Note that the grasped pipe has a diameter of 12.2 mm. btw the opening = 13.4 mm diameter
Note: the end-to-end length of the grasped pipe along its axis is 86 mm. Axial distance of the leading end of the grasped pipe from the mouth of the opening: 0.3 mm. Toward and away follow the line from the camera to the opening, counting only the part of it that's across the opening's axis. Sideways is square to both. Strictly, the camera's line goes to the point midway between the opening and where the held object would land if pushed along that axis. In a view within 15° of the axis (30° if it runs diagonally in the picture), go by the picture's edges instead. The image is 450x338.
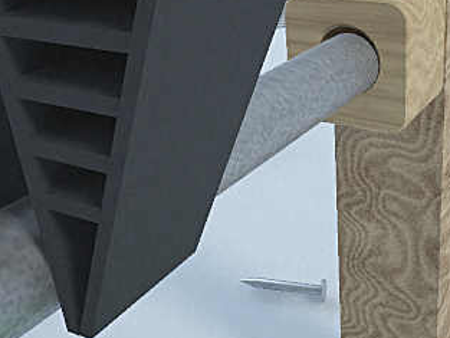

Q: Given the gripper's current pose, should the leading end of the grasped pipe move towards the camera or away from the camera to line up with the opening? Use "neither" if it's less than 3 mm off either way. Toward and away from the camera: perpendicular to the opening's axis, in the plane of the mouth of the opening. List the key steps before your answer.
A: Leading end at [350, 63], opening at [345, 60]
Gap along the axis ≈ 0.3 mm
Pushed straight in, it lands at [350, 62]
Its miss has a component of 2.7 px towards the camera
Scale that way ≈ 4.31 px/mm
Offset = 2.7 / 4.31 = 0.6 mm
=> neither
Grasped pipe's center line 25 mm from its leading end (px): [284, 103]
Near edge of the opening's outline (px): [370, 43]
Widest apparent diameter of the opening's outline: 67 px
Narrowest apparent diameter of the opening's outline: 57 px
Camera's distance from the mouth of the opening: 13.7 cm
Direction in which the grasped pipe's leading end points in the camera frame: [0.46, -0.32, 0.83]
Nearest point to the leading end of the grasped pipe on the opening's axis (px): [345, 60]
